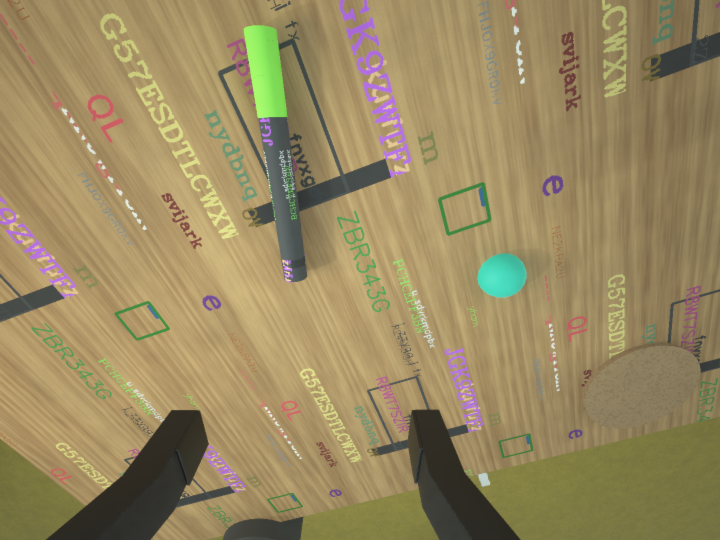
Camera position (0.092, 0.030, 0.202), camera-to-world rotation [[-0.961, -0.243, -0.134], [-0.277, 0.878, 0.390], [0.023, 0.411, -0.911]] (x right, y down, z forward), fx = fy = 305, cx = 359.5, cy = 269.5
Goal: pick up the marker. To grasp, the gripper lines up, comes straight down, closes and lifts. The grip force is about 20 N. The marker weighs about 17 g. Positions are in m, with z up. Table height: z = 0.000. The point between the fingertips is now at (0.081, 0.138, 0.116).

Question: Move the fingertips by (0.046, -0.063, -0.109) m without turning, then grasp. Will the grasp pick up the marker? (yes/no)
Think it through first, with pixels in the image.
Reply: Open fingertips: (215, 190) and (345, 193)
Their height above the table: 0.007 m
Way in: clear.
The fingers overlap it by 0.009 m from their tips.
Width at the pads: 0.015 m
Once gripped, the pads press on it head-on.
Weight: about 17 g
Center of mass: (280, 172), 0.012 m horizontally from the middle of where it's gripped
The pads can hold that.
Answer: yes

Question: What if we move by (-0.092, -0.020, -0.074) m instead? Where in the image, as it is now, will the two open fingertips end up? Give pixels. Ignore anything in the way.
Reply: (408, 328) and (534, 329)

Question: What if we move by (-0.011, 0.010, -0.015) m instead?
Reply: (242, 416) and (417, 416)

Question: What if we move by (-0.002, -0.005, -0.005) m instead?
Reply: (217, 407) and (416, 407)

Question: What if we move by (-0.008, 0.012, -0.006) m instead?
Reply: (228, 437) and (414, 436)
